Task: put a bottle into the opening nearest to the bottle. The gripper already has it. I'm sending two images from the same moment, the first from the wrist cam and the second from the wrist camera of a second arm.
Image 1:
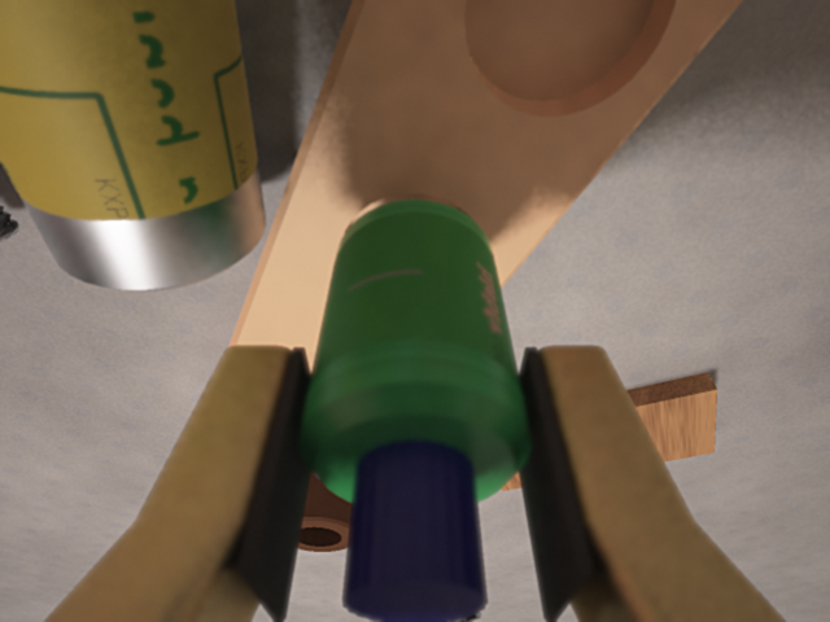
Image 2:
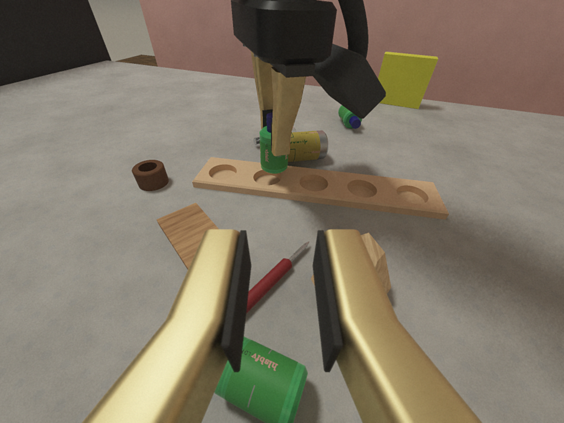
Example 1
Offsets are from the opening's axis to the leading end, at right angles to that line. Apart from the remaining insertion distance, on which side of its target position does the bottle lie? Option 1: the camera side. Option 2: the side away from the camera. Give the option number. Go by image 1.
1
